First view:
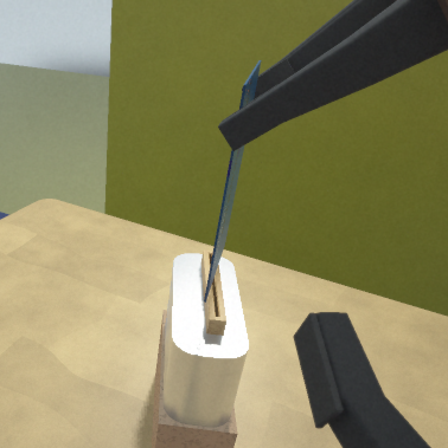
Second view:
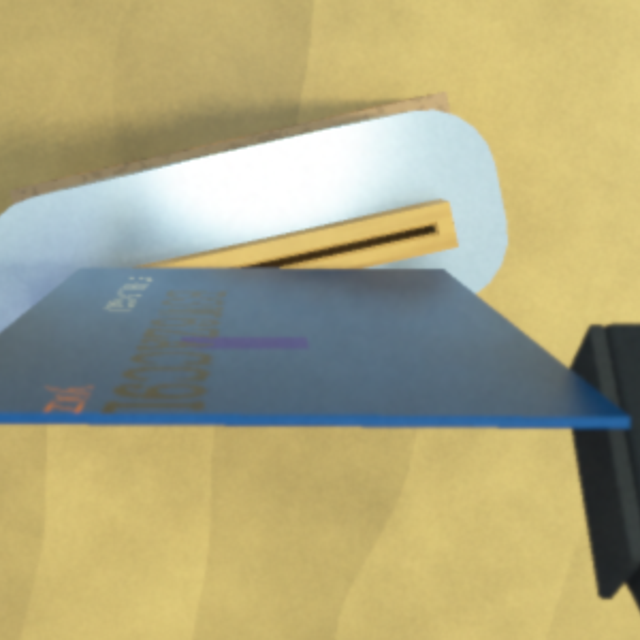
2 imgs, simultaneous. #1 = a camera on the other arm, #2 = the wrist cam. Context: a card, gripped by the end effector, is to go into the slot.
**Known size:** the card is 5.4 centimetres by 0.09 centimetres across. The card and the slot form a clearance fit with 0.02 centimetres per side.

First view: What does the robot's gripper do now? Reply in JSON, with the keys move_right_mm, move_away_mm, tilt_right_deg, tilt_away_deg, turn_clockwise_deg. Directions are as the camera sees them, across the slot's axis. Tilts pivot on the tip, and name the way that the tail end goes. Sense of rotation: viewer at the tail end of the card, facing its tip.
{"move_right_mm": 0.1, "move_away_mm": 0.0, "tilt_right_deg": 0, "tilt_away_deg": 0, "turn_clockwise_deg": -13}
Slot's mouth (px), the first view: (213, 281)
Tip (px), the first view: (215, 271)
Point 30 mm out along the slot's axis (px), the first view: (224, 223)
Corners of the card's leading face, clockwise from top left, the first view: (222, 246), (224, 246), (206, 300), (204, 300)
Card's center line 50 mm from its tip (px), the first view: (235, 166)
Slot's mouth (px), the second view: (262, 267)
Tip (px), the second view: (261, 271)
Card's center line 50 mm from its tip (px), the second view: (262, 332)
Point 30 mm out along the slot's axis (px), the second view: (262, 295)
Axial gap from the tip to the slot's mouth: 0.006 m
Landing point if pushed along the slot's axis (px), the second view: (261, 266)
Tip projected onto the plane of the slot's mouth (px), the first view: (213, 281)
